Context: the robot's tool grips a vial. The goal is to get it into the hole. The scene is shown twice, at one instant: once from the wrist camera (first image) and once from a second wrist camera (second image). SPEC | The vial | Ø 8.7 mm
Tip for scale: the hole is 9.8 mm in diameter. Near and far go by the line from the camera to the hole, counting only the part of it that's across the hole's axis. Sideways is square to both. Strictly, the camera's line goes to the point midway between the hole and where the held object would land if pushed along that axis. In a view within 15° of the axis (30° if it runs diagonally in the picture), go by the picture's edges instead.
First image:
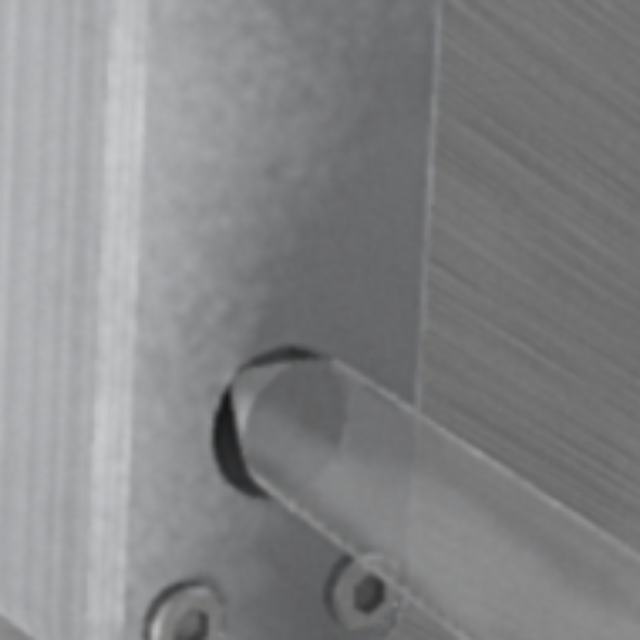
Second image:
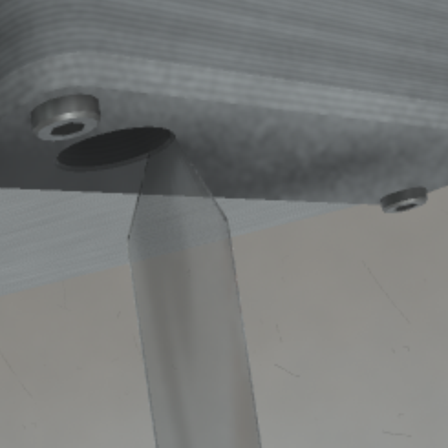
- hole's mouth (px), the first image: [283, 425]
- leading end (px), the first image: [246, 384]
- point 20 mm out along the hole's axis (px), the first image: [466, 516]
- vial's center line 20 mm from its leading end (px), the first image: [413, 502]
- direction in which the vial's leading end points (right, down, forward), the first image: [-0.56, -0.20, 0.80]
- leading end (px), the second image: [164, 142]
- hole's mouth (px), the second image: [114, 150]
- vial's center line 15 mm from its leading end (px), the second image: [189, 315]
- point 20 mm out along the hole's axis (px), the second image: [153, 381]
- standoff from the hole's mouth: 0 mm
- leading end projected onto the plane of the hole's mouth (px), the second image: [163, 139]
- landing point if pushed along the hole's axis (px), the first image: [244, 383]

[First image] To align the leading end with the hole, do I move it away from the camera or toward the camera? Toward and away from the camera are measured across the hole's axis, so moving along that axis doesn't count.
away

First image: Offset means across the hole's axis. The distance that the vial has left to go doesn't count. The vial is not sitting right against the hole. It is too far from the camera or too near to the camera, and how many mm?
Too near to the camera, by 4 mm.

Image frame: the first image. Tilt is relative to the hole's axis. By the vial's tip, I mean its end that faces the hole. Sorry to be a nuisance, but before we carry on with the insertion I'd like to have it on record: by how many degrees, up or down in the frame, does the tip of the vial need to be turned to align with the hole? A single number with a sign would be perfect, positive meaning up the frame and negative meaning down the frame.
-5°

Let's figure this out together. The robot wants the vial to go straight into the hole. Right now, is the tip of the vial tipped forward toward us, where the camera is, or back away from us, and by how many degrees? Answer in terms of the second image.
Back away from us, 5 degrees.
